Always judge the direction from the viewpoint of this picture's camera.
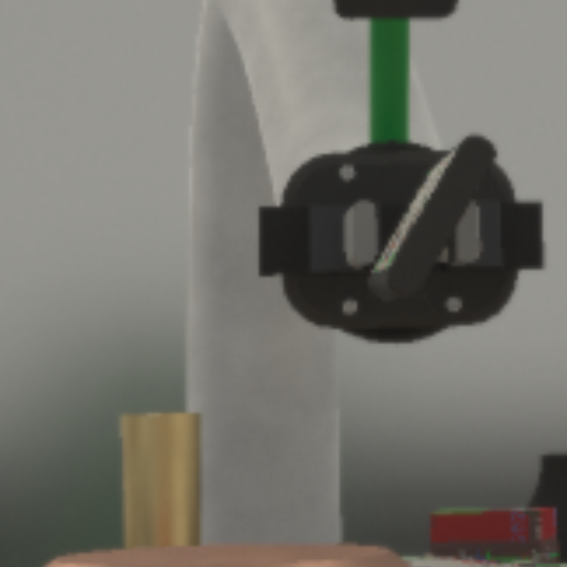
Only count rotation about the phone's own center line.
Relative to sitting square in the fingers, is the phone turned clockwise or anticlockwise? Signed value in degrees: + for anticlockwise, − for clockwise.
-31

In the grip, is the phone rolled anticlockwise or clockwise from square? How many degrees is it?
clockwise, 31 degrees
